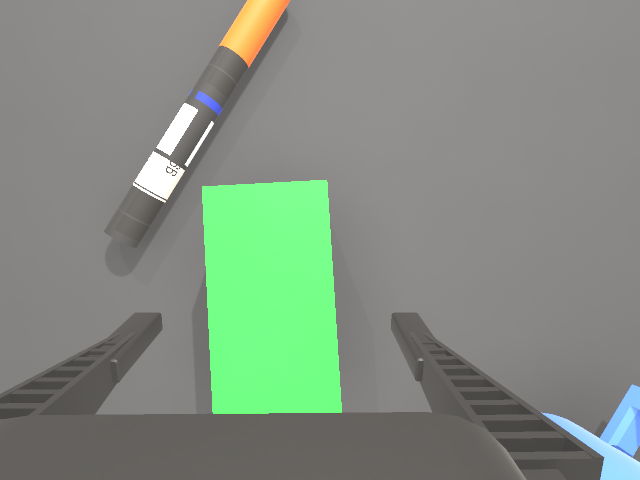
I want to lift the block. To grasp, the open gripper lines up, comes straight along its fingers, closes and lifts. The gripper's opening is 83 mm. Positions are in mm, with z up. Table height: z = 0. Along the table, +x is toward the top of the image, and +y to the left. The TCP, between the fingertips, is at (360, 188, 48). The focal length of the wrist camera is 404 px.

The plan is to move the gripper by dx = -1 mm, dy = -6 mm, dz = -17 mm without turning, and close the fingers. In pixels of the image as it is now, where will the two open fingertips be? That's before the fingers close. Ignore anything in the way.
(192, 317) and (397, 317)

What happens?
It's held firmly, and lifts cleanly.

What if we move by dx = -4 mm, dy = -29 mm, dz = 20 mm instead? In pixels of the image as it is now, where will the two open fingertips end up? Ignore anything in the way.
(231, 343) and (492, 342)

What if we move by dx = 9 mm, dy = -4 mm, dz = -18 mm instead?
(189, 292) and (391, 293)

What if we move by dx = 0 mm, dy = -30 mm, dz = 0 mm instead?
(247, 321) and (472, 320)
